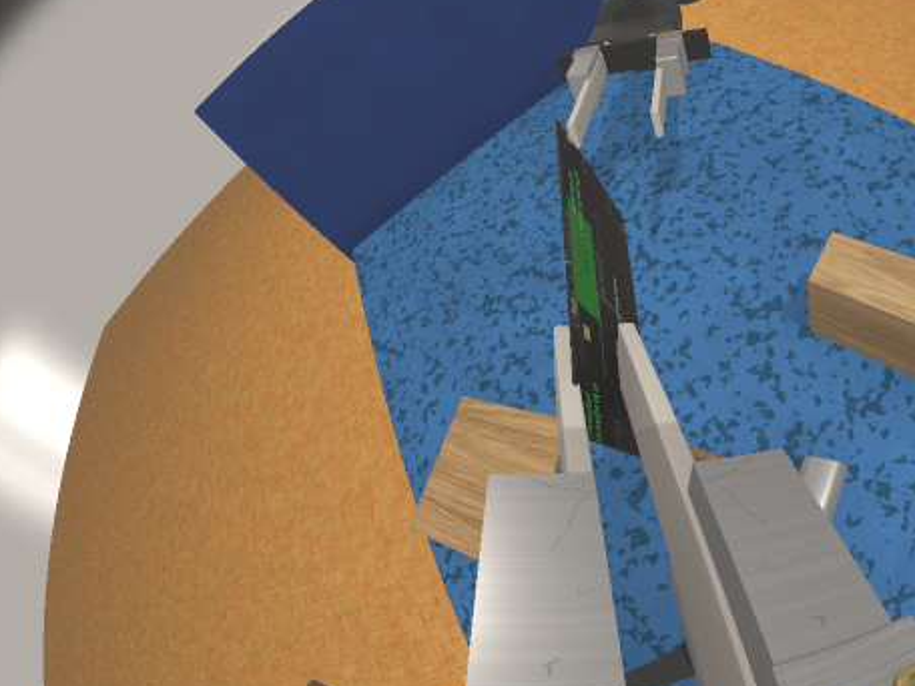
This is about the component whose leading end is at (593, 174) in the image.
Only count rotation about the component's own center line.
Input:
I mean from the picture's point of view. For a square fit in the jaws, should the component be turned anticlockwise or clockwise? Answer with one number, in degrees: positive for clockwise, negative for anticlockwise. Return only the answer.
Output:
+27
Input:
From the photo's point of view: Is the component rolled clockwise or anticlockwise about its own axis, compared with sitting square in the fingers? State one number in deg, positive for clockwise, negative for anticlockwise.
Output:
-27
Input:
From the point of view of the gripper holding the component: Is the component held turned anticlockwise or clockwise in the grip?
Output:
Anticlockwise
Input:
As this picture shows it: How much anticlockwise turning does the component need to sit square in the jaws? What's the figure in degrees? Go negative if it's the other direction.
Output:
-27
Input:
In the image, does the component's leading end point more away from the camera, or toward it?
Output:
Away
